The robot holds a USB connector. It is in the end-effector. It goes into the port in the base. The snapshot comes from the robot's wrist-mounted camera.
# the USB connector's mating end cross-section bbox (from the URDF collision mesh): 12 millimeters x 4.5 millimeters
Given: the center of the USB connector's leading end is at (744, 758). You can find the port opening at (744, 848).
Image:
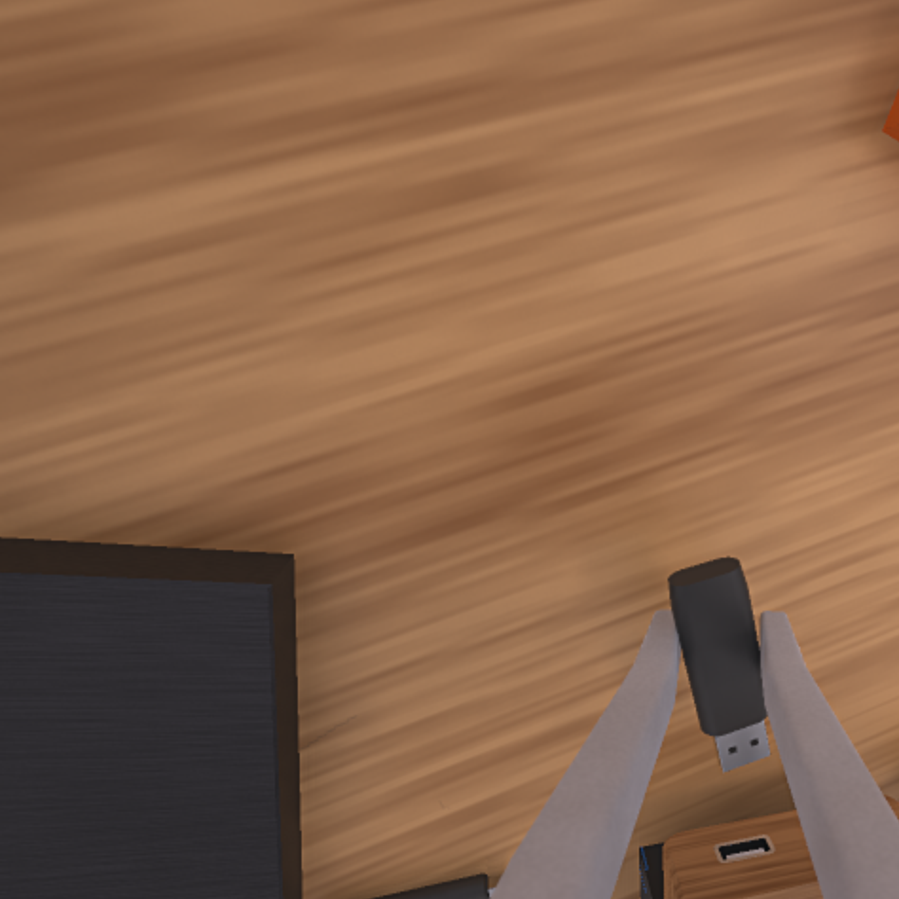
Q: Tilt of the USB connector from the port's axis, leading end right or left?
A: right
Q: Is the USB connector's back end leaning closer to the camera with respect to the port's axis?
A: yes
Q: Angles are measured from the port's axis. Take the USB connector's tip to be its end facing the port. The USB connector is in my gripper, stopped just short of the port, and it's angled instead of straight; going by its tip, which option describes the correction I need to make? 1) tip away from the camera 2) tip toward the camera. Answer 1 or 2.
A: 2
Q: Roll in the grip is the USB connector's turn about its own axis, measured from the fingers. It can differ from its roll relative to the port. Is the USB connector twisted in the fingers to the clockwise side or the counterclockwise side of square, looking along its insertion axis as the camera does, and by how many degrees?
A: the counterclockwise side, 17.5 degrees
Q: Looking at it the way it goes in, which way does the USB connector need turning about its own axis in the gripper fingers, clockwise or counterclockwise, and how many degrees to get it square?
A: 17.5° clockwise
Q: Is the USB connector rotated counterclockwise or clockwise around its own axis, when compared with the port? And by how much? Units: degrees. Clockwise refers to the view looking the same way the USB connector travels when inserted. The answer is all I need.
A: counterclockwise, 0.9 deg
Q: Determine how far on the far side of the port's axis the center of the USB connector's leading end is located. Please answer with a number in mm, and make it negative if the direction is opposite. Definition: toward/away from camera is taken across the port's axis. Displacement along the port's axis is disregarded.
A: 1.8
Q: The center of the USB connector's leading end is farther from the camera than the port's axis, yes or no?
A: yes
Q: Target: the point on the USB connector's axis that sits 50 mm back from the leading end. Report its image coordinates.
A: (705, 575)
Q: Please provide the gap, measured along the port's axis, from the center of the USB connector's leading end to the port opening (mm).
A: 24.9 mm
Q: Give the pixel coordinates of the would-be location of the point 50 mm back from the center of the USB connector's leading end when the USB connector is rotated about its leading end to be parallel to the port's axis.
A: (749, 559)
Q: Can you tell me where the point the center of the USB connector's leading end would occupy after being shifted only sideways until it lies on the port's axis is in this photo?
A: (746, 763)
